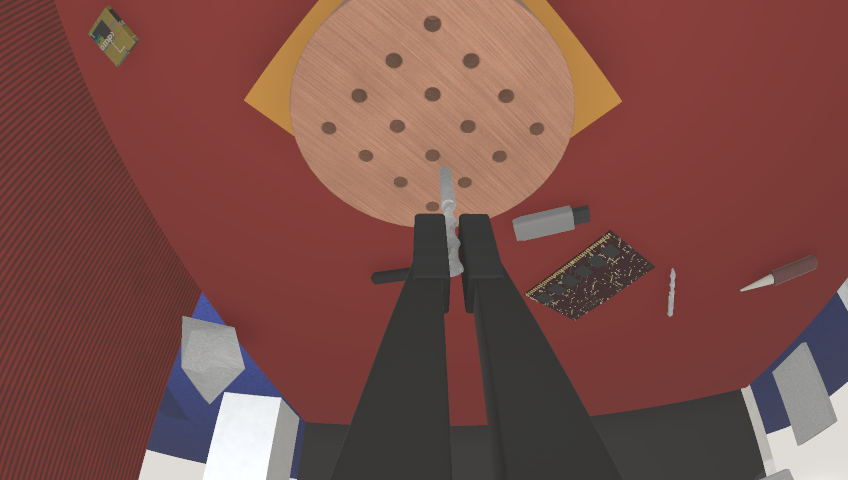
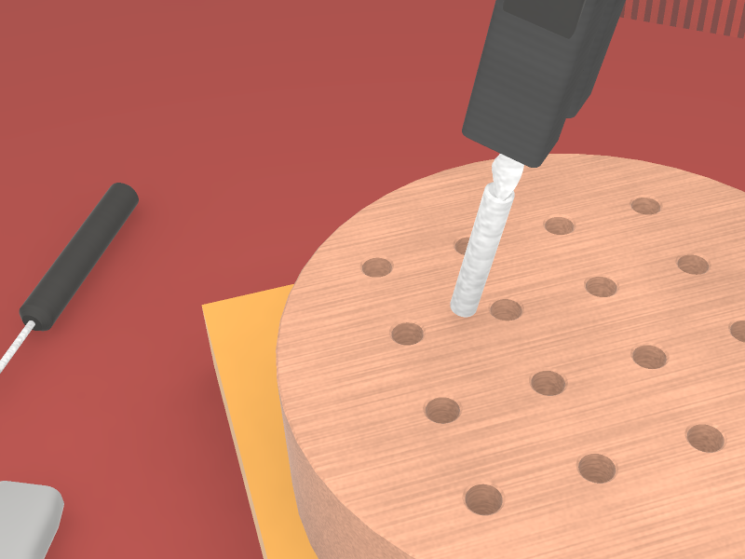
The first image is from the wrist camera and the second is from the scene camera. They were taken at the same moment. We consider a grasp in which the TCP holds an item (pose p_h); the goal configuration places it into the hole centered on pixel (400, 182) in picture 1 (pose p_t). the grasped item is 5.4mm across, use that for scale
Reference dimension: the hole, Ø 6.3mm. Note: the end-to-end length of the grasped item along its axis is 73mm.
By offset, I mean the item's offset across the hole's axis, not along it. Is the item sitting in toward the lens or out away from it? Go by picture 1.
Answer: in
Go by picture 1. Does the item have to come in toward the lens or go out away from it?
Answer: out
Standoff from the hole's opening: 1.7 mm
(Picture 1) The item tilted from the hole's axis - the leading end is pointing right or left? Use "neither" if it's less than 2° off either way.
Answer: neither
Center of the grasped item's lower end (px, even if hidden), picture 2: (462, 308)
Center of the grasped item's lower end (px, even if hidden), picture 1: (444, 171)
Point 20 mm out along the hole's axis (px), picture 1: (397, 211)
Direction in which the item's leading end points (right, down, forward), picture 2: [-0.14, 0.65, 0.75]
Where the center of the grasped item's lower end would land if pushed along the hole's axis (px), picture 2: (462, 314)
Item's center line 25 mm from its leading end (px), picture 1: (447, 197)
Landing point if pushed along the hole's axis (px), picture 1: (444, 169)
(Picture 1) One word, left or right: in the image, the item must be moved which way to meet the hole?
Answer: left
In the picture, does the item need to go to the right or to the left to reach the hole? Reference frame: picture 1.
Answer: It needs to go to the left.
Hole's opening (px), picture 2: (469, 244)
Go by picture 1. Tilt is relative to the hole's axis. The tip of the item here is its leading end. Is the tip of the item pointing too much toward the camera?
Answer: No
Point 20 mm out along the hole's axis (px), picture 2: (471, 168)
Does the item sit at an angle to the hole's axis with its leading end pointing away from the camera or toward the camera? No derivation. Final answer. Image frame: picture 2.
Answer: Away
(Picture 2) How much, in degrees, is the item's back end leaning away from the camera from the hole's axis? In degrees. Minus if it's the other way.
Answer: -6
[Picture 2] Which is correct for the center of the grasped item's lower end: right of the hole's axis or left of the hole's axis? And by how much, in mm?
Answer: 1.1 mm left
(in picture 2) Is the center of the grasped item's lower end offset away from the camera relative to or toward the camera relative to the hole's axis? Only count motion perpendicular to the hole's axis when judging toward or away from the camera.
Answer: Toward
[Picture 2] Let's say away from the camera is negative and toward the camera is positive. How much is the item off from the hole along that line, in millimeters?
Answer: +21.4 mm
